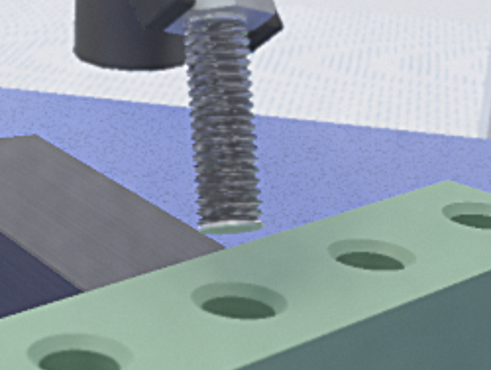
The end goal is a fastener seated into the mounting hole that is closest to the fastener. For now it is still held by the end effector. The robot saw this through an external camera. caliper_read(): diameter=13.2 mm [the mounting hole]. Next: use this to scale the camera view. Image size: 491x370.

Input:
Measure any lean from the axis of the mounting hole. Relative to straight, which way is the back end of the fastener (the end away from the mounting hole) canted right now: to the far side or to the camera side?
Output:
Far side
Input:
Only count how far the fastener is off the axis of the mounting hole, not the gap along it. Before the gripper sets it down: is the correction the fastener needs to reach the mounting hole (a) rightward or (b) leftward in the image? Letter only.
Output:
a
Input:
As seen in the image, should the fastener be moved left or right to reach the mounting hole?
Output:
Right
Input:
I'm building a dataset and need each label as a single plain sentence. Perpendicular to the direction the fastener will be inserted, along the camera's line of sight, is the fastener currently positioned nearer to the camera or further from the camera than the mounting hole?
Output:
It is positioned further from the camera.
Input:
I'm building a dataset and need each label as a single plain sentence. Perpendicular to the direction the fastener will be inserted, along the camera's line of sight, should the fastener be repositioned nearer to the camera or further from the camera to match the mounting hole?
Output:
It should be repositioned nearer to the camera.
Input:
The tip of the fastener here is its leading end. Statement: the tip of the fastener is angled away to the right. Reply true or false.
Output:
true
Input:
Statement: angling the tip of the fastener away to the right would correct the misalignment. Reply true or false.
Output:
false
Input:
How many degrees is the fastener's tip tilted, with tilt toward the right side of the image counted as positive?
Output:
9.4°
